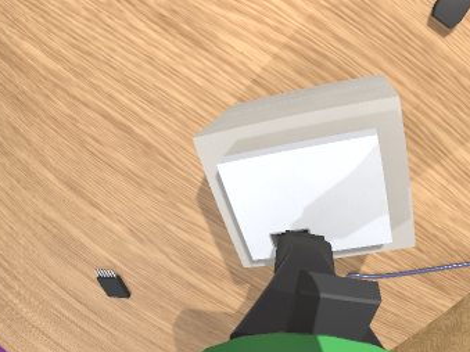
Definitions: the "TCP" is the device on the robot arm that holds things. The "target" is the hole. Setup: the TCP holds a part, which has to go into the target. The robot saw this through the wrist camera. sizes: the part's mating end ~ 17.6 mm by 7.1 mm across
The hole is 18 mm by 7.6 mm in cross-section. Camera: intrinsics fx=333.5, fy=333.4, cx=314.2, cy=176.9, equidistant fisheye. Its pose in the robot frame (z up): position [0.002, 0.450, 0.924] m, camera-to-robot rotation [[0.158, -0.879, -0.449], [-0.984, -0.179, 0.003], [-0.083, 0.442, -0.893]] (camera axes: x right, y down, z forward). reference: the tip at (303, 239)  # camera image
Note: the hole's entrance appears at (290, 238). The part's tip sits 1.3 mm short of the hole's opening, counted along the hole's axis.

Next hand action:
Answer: Swing the part's rear end 6° left and 3° farther from the camera, pivoting on its tip. Twist it 25° counterclockwise, as seen from its rear end. Shift the part 6 mm left and 2 mm farther from the camera. Then guide it straight in.
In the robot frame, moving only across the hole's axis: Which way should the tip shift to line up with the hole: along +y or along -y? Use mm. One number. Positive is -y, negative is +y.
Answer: -6
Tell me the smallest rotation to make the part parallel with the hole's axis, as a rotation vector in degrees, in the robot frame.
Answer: [-6, -3, 0]
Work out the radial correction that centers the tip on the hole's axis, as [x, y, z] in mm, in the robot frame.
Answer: [-2.1, 5.9, 0.0]
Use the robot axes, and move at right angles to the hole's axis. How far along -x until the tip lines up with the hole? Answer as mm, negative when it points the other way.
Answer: 2
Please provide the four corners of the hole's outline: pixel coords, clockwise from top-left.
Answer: (270, 234), (307, 229), (311, 242), (274, 247)
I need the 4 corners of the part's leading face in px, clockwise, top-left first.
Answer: (286, 229), (324, 235), (321, 248), (283, 242)
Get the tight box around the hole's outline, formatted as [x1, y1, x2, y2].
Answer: [270, 229, 311, 247]
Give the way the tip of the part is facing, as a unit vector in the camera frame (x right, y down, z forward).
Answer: [-0.03, -0.41, 0.91]
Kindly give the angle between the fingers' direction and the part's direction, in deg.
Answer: 3
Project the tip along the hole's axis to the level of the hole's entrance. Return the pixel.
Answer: (304, 237)
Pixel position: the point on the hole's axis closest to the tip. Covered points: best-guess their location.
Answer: (290, 240)
